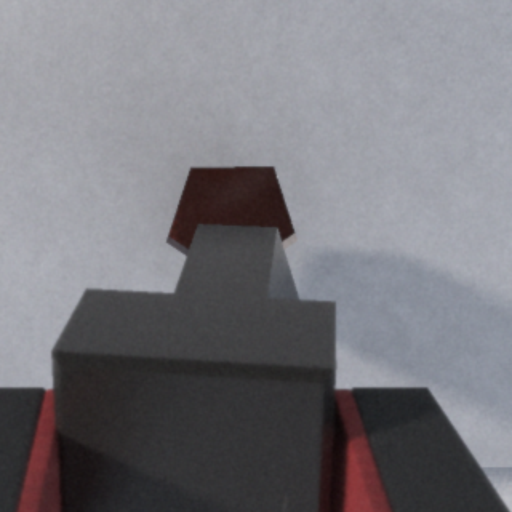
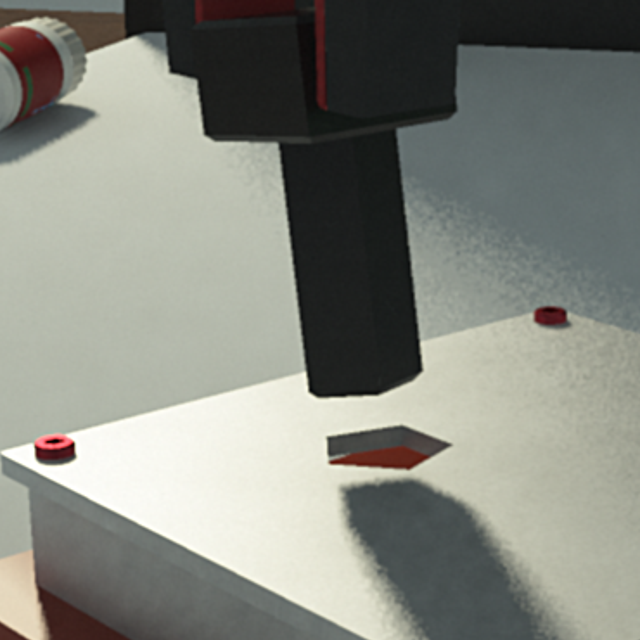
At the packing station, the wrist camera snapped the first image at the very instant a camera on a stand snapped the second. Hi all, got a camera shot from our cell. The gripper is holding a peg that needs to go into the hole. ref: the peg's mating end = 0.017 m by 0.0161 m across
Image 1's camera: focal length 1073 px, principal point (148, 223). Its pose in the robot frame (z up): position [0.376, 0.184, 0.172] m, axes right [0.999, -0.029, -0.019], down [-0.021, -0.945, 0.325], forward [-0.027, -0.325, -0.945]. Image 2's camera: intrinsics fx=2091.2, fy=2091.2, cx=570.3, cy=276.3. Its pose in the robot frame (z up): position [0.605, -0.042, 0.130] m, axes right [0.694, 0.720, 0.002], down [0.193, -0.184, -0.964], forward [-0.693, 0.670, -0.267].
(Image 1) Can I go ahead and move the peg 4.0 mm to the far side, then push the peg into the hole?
No. That move goes the wrong way. Swing the peg's rear end 8 deg right, pivoting on its leading end. Shift the peg 4.0 mm to the near side. Then guide it straight in.
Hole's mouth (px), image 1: (231, 221)
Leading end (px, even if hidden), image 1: (237, 273)
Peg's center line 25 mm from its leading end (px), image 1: (219, 354)
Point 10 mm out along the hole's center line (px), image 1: (235, 245)
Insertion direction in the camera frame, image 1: [0.02, -0.33, 0.95]
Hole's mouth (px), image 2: (384, 447)
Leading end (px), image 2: (361, 387)
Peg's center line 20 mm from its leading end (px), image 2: (344, 246)
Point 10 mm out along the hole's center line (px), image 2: (382, 381)
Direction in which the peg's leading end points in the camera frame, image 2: [0.10, 0.98, 0.17]
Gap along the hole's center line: 10.1 mm
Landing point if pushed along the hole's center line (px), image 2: (362, 454)
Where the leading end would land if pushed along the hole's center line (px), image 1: (233, 247)

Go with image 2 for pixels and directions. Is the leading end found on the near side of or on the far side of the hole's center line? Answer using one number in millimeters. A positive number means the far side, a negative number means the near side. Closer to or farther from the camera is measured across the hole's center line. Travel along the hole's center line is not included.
-2.6

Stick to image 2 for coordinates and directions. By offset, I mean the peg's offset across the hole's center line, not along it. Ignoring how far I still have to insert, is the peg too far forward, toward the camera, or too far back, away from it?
It's too far forward.

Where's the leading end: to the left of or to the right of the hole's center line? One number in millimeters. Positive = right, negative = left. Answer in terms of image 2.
-3.0

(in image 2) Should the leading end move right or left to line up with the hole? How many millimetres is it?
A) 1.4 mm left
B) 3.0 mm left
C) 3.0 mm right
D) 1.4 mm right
C
